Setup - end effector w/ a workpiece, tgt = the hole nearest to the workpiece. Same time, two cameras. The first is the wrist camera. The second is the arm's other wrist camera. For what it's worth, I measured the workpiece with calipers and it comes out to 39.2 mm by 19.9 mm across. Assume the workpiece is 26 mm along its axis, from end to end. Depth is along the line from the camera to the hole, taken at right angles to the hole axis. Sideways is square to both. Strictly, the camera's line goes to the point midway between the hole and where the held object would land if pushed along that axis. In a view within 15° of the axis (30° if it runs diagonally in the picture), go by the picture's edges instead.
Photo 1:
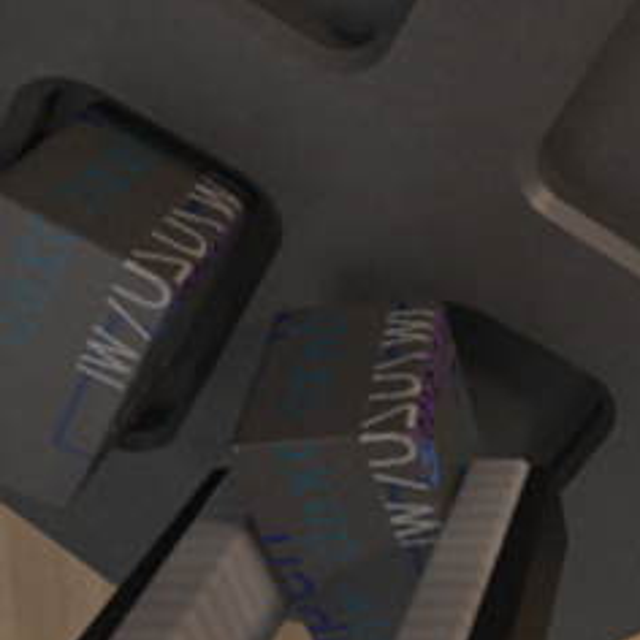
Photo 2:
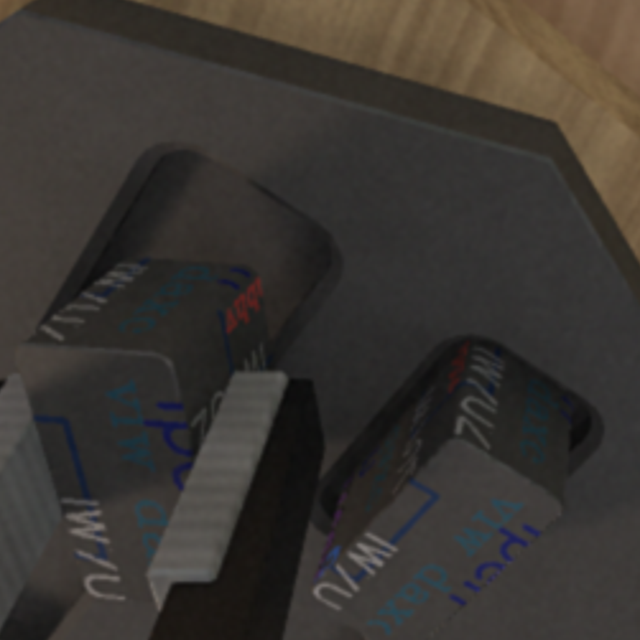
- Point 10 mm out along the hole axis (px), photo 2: (157, 349)
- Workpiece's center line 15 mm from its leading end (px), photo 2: (164, 439)
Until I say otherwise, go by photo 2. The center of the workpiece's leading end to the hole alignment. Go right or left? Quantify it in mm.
9 mm left
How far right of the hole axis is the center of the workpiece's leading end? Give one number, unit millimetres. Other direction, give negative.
9
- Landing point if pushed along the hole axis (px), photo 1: (405, 407)
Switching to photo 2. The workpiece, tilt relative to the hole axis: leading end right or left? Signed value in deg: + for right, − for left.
7.6
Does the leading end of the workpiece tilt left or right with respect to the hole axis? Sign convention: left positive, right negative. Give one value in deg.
-7.6
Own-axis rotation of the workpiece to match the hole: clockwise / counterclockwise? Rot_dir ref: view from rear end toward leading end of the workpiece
Clockwise
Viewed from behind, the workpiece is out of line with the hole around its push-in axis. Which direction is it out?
Counterclockwise
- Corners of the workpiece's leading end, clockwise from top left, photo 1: (269, 308), (440, 295), (503, 522), (361, 536)
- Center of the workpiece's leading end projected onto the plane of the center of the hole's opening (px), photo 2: (221, 367)
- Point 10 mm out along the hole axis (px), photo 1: (433, 508)
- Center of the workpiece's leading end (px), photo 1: (397, 425)
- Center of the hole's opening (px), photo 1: (449, 463)
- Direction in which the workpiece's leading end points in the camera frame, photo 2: [0.13, -0.51, 0.85]
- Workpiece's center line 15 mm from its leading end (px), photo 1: (381, 503)
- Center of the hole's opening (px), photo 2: (181, 311)
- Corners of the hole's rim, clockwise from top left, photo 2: (168, 140), (342, 254), (192, 452), (32, 363)
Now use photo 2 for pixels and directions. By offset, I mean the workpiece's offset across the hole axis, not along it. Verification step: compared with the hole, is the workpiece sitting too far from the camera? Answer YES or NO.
YES
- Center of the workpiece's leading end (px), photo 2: (212, 383)
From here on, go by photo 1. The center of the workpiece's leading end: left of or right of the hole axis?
Left
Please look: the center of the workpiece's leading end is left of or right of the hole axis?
Left
